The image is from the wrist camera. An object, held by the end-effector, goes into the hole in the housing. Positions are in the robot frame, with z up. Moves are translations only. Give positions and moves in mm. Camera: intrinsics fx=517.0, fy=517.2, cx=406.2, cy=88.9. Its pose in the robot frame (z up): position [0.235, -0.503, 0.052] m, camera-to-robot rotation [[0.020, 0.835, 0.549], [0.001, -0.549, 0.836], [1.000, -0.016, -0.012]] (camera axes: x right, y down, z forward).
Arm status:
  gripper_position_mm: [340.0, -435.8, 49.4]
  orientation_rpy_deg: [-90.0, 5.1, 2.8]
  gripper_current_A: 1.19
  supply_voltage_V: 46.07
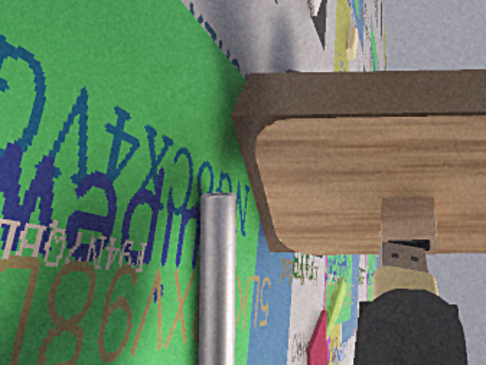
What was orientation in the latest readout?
[-90.0, 5.1, 2.8]
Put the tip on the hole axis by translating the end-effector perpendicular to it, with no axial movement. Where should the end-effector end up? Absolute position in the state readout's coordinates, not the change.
[348.9, -435.4, 51.2]
